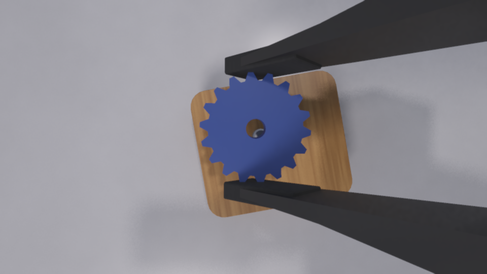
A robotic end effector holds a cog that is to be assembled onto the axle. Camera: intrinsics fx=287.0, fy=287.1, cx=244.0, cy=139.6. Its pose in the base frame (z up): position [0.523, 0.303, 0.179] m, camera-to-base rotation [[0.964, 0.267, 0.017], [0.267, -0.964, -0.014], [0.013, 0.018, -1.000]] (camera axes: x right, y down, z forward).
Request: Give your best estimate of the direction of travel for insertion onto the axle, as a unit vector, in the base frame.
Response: [0.00, 0.00, -1.00]

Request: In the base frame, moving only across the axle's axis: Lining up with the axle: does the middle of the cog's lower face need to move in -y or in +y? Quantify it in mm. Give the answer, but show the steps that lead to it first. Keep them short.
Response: Move right ≈ 3.6 mm, along [0.96, 0.27, 0.00]
Move down in the image ≈ 3.7 mm, along [0.27, -0.96, 0.00]
y: 3.6 × 0.27 + 3.7 × -0.96 = -2.6 mm
So: -y, 2.6 mm

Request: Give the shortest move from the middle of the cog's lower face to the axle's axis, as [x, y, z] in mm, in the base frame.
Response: [4.5, -2.6, 0.0]

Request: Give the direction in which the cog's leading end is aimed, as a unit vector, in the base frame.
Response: [-0.05, 0.06, -1.00]

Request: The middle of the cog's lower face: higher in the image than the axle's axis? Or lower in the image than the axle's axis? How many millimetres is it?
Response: Higher, 3.7 mm

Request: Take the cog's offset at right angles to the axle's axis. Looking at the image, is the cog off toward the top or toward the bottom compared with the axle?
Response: It's off toward the top of the image.
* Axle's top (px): (260, 136)
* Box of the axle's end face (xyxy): [255, 130, 266, 141]
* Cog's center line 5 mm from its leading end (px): (255, 128)
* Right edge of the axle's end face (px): (266, 136)
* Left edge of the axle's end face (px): (255, 136)
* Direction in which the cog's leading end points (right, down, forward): [-0.04, -0.08, 1.00]

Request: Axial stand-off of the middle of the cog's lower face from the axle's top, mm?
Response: Can't tell exactly from nearly end-on: about 5 to 20 mm. A look from the side would help.
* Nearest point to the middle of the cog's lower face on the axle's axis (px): (262, 136)
